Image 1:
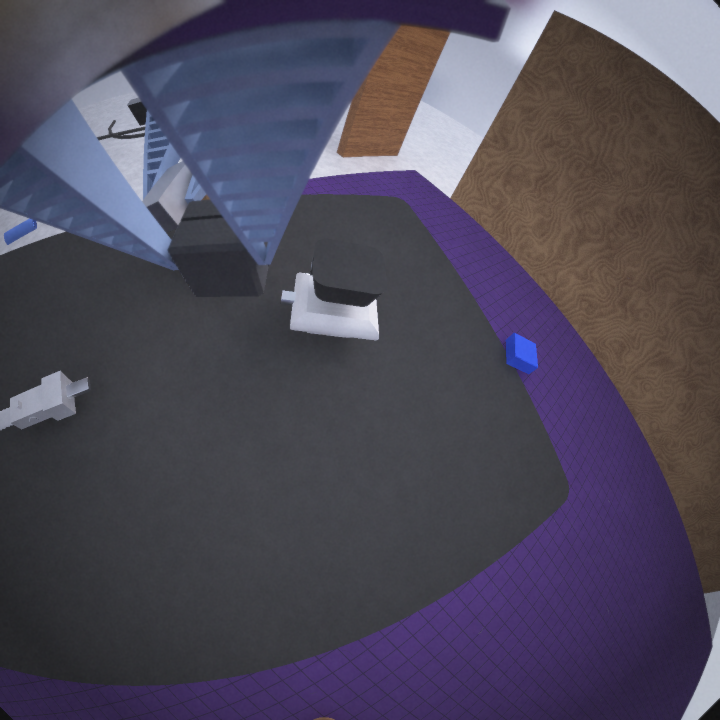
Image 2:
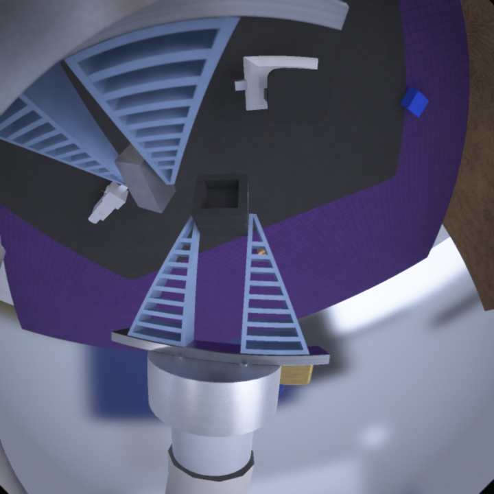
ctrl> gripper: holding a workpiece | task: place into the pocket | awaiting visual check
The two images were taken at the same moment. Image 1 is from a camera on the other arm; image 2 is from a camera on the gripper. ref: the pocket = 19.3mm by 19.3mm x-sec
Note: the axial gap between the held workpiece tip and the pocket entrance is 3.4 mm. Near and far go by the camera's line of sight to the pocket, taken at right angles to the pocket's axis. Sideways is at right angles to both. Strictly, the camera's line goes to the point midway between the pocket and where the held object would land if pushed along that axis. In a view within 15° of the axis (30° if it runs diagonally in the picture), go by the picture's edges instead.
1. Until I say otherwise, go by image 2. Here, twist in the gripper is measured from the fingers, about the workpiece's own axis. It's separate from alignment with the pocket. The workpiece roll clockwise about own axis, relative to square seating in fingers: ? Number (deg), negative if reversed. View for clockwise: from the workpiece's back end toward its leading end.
18
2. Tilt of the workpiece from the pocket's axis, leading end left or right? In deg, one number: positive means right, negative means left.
-4
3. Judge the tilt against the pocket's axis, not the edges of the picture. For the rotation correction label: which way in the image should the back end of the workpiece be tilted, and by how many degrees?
Left, 4°
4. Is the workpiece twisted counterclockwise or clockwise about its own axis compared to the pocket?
clockwise
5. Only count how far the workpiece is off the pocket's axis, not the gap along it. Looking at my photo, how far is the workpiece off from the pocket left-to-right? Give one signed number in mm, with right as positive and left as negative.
-32.6 mm
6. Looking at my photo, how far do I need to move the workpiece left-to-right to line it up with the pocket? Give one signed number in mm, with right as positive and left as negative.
+32.6 mm
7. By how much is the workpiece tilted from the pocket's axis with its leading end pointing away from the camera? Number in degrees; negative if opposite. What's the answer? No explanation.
-1
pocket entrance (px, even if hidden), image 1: (231, 226)
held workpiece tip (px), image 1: (156, 220)
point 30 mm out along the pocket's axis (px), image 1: (248, 180)
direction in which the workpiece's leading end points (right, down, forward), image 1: [-0.05, 0.90, -0.44]
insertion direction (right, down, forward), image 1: [0.00, 0.92, -0.39]
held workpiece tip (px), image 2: (157, 198)
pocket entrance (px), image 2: (220, 193)
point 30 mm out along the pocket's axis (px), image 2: (211, 150)
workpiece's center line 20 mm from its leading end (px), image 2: (145, 172)
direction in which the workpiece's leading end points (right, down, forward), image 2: [-0.02, 0.47, 0.88]
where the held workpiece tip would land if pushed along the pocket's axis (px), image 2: (159, 202)
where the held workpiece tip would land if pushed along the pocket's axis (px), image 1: (153, 226)
